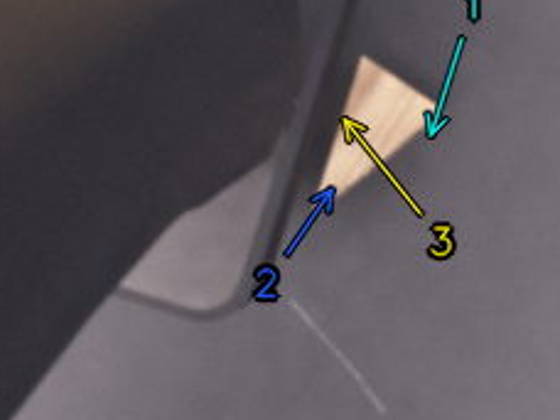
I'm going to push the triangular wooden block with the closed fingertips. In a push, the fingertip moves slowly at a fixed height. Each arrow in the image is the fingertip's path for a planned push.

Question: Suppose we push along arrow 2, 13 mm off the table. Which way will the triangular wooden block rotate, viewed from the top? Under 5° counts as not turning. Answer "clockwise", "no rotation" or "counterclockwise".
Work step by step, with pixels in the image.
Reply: The push goes from (287, 254) to (331, 189).
In the image, it goes mostly up.
The center of mass is at (373, 128).
The push's line passes through the center of mass.
Pushing up, through the center of mass, slides it with almost no turn.
Answer: no rotation
